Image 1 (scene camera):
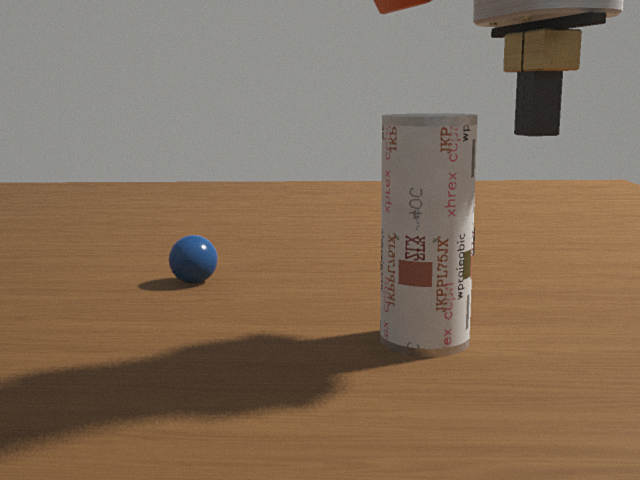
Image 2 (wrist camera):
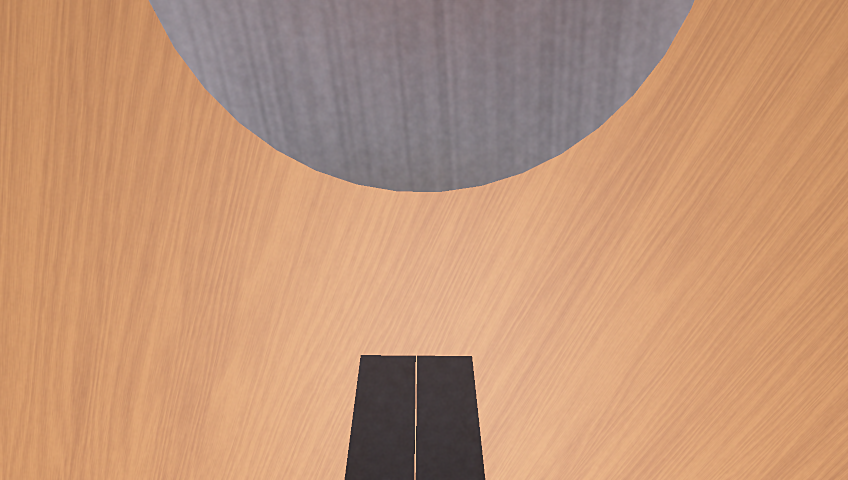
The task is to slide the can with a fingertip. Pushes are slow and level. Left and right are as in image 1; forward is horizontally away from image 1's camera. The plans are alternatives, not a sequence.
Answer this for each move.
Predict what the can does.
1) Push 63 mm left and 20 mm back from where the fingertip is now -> It starts to tip over.
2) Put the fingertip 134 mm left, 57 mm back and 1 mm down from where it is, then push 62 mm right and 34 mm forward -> It starts to tip over.
